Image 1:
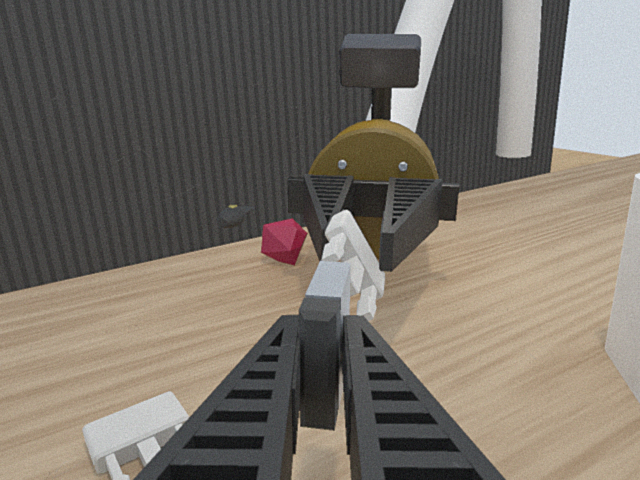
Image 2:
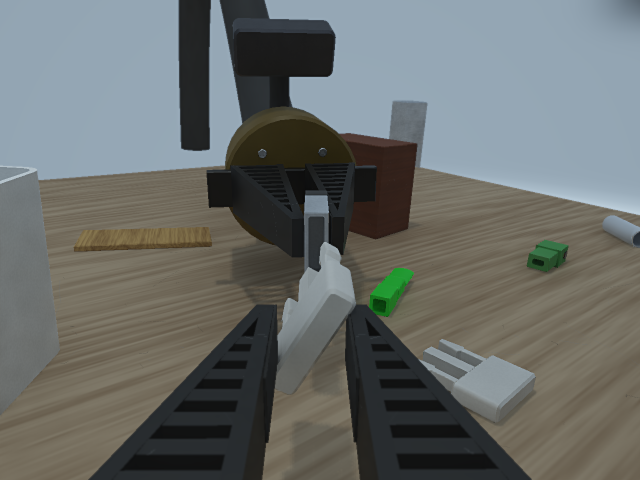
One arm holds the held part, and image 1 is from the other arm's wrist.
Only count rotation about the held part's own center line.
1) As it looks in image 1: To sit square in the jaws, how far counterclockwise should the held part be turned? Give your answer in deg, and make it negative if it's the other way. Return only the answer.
-30
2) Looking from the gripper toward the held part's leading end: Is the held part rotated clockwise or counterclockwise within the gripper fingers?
Clockwise
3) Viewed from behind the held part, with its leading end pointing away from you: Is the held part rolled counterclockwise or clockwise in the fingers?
Clockwise
